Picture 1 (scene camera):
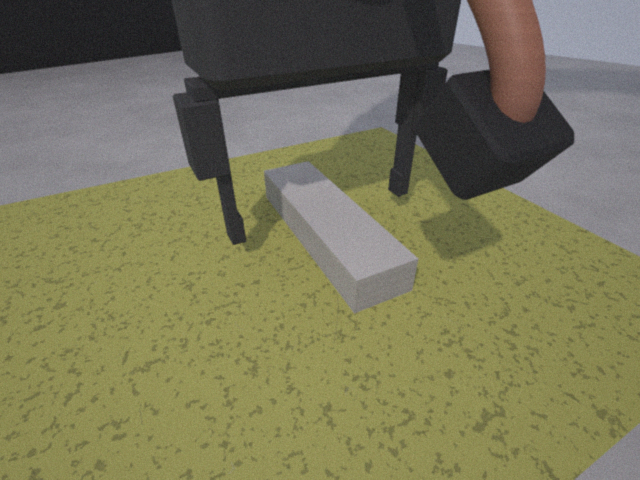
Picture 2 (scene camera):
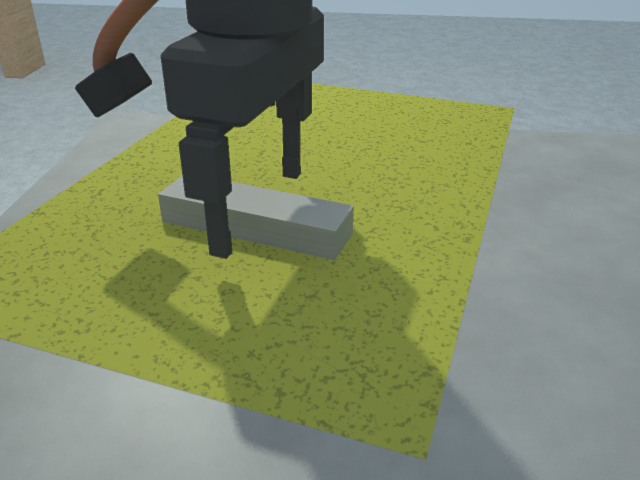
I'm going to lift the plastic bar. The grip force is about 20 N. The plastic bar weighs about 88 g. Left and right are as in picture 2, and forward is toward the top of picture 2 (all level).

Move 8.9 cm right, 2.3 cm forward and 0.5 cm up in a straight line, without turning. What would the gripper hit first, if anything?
The plastic bar
